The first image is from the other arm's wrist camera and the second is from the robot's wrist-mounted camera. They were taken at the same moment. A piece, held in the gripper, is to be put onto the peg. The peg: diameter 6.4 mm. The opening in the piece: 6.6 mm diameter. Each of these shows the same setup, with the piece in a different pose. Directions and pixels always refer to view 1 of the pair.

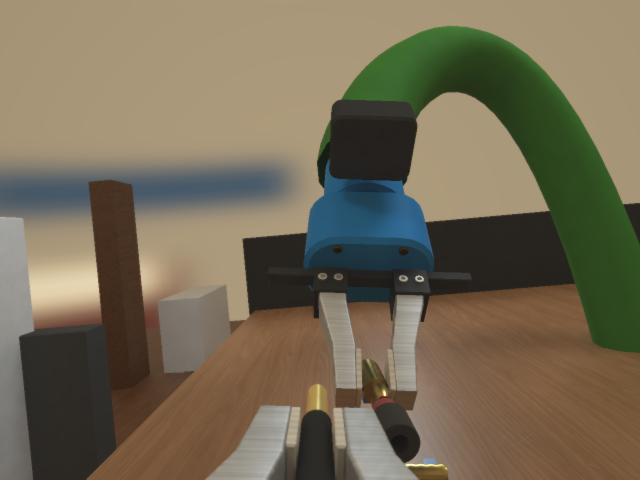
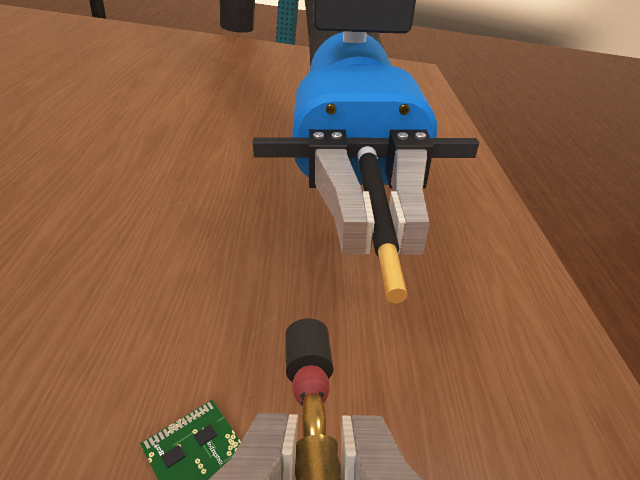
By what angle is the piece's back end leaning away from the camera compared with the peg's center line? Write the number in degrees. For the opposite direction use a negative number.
-5

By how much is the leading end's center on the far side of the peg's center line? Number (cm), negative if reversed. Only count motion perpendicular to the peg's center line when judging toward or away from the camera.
2.20

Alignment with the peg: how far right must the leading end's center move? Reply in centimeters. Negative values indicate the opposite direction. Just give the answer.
-2.33

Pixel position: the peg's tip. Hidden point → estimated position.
(317,393)

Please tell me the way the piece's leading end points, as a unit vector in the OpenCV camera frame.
[0.06, 0.10, -0.99]

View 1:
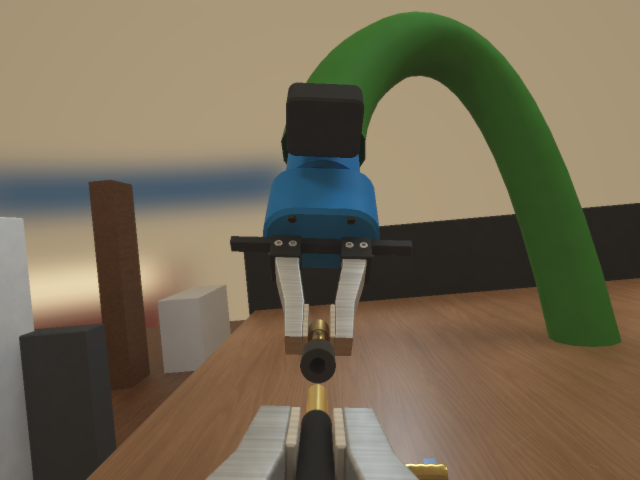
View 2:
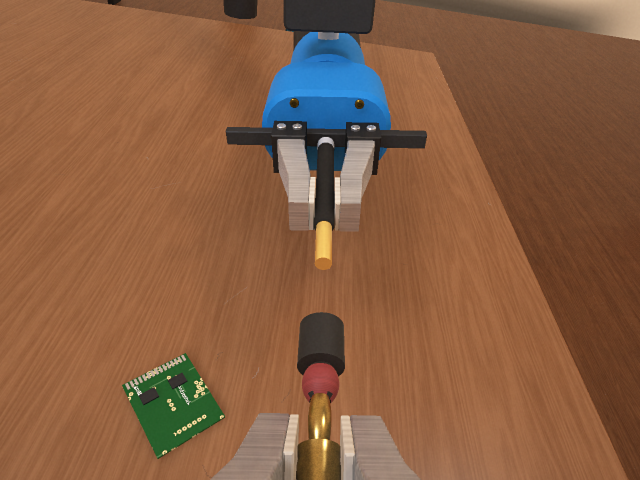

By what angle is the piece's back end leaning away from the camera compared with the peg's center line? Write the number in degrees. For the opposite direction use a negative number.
0

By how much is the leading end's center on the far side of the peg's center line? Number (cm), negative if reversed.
0.00

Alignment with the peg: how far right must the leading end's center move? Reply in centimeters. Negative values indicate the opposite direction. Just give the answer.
0.00

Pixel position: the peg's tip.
(317,393)

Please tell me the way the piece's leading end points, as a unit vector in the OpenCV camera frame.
[0.00, 0.03, -1.00]
